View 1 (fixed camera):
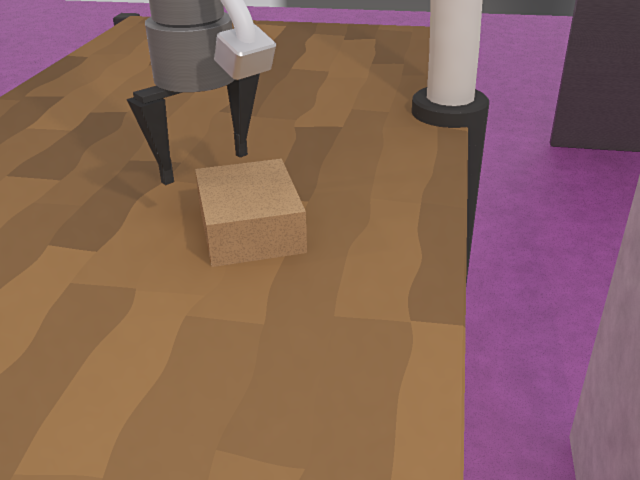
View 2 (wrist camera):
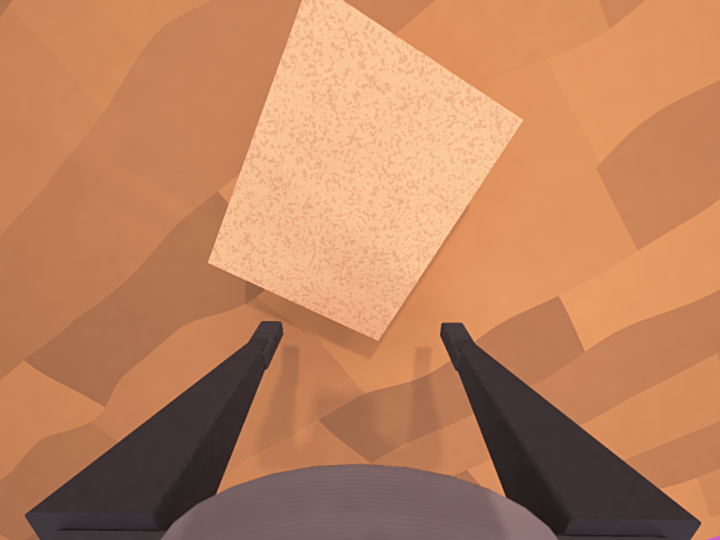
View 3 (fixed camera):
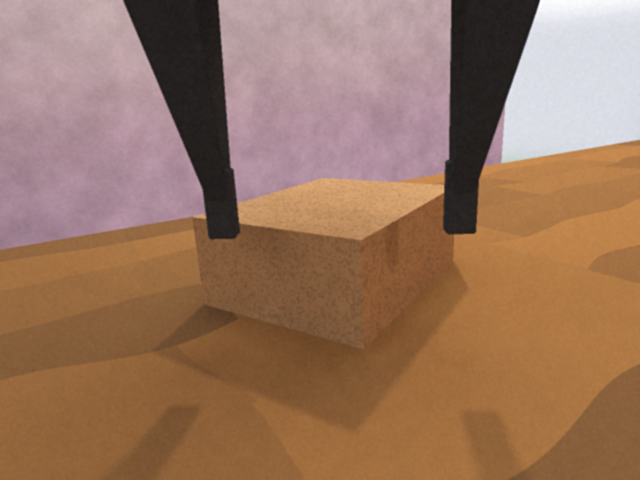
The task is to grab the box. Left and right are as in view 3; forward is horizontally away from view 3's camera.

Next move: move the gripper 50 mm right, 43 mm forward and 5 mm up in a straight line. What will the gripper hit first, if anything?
Nothing
